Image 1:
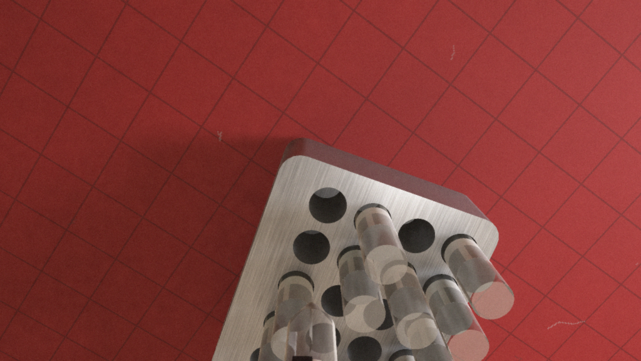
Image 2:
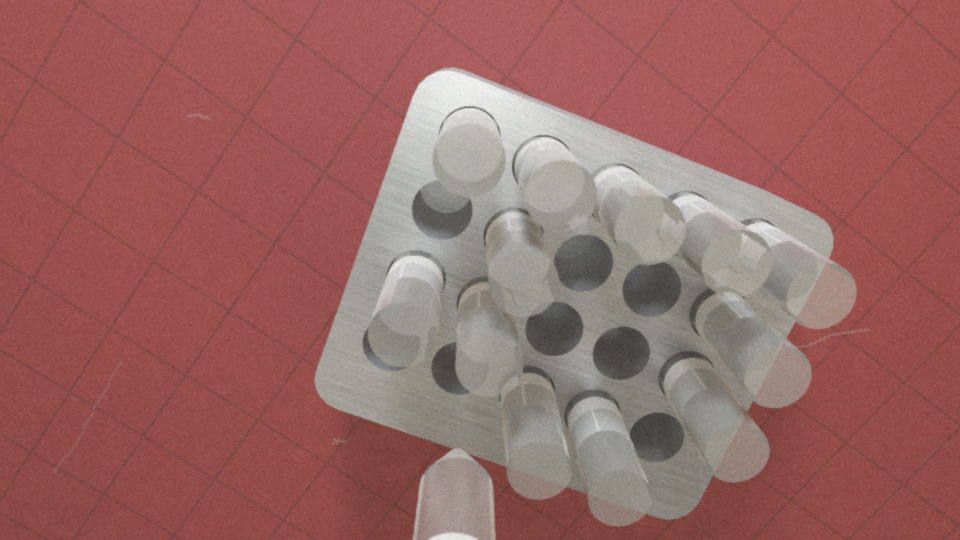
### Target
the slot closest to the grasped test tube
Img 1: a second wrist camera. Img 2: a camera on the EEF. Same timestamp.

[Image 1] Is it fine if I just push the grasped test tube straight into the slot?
Yes. It's lined up and straight, so slide it straight in.
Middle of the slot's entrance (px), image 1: x=311, y=247
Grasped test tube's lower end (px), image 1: x=311, y=307
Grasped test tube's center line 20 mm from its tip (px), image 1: x=310, y=345
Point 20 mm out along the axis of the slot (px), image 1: x=311, y=270
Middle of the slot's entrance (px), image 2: x=459, y=368
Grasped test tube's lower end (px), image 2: x=457, y=455
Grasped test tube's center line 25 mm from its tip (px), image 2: x=454, y=531
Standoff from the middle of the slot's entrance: 44.7 mm
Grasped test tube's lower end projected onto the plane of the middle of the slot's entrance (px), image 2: x=460, y=366
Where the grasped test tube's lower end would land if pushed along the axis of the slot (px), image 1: x=312, y=247
